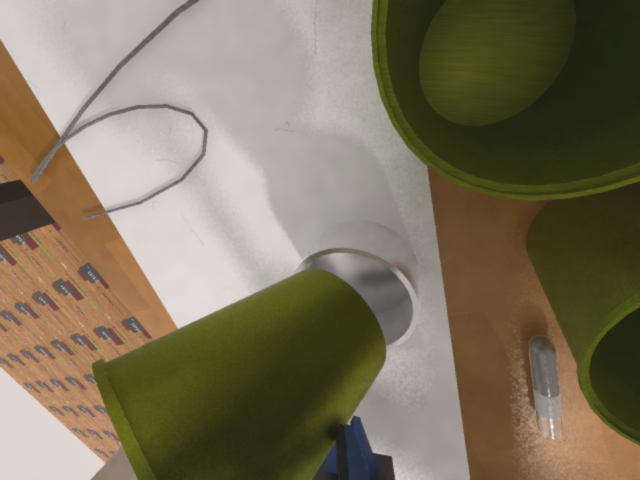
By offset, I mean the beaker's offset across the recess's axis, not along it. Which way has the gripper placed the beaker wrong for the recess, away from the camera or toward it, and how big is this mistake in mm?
Toward the camera, 5 mm.

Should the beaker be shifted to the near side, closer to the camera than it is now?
No

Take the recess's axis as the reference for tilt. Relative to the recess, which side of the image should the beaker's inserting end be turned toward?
Left

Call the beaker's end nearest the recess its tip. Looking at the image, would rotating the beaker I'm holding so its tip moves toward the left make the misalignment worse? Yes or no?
No

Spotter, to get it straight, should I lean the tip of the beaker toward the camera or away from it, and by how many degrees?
Away from the camera, 6.2°

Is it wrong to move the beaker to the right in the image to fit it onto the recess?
No

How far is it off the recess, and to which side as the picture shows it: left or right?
5 mm to the left

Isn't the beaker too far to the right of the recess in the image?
No
